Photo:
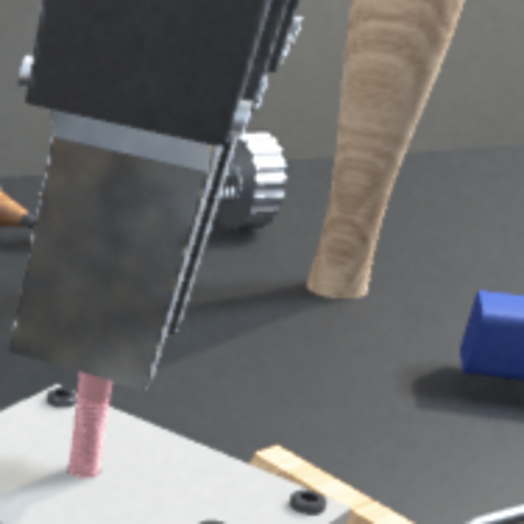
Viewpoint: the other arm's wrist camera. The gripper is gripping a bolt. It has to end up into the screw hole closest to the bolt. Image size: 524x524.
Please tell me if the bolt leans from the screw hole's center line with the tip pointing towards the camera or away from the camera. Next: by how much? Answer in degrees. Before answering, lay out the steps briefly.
Tip at [83, 471]
10 mm back along its center line: [89, 424]
If it were straight, that would be at [89, 424]
The difference has a component of 0.0 px towards the camera
At about 2.56 px/mm, that's 0.0 / 2.56 = 0.0 mm
Its tail end leans asin(0.0 / 10) = 0° that way
Answer: 0°
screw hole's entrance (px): [83, 469]
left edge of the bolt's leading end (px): [67, 469]
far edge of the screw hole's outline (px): [84, 460]
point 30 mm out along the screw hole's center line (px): [103, 321]
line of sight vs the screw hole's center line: 60°

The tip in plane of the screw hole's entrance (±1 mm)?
yes
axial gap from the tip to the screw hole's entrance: 0.1 mm
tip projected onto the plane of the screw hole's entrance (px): [83, 471]
